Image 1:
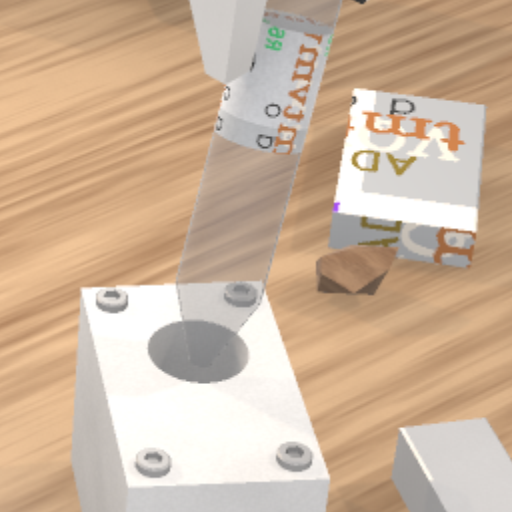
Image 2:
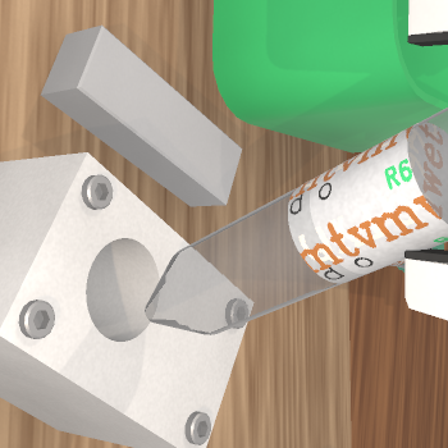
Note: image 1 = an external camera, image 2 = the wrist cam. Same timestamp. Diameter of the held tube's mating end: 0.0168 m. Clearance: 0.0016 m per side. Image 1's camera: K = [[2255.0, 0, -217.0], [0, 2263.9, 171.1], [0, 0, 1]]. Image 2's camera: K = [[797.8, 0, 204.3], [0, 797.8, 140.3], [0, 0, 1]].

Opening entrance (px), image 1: (198, 351)
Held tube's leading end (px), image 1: (199, 362)
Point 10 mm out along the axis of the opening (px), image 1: (202, 310)
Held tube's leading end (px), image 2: (153, 312)
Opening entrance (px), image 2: (124, 289)
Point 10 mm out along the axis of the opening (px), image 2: (162, 291)
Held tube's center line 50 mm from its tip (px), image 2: (342, 224)
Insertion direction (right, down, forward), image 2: [-0.76, 0.08, 0.64]
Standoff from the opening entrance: 2.7 mm
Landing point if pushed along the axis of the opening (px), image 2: (143, 311)
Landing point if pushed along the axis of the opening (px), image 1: (198, 373)
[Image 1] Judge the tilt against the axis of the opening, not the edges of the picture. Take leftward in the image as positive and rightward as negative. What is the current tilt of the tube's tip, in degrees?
8.4°
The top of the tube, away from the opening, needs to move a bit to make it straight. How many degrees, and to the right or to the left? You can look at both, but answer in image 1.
8.4° to the left
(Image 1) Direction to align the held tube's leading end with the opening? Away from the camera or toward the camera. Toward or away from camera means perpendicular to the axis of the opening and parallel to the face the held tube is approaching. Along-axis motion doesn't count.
Away
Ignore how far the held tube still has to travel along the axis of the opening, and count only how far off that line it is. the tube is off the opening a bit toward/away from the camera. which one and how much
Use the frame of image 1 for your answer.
toward, 7.0 mm
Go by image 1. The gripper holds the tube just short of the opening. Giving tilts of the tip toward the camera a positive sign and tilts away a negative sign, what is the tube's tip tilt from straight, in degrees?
+18.8°
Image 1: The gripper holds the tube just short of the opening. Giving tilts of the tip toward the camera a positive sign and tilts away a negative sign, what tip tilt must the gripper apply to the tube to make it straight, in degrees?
-18.8°
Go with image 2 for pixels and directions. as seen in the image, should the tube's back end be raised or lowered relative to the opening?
it should be lowered.
